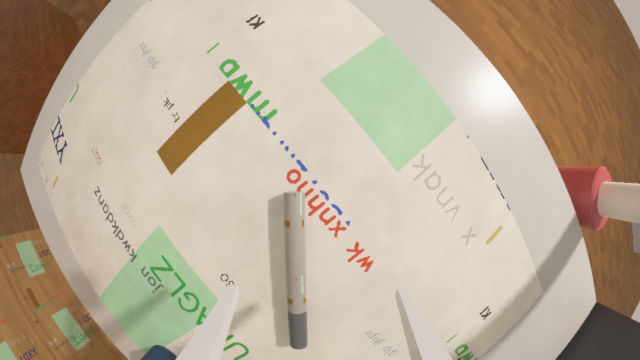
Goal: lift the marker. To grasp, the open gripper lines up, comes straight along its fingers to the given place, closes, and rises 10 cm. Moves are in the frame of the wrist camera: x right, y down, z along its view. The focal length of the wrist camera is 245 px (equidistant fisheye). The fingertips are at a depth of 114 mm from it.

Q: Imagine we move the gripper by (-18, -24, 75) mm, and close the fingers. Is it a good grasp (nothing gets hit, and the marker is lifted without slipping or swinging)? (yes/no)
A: yes
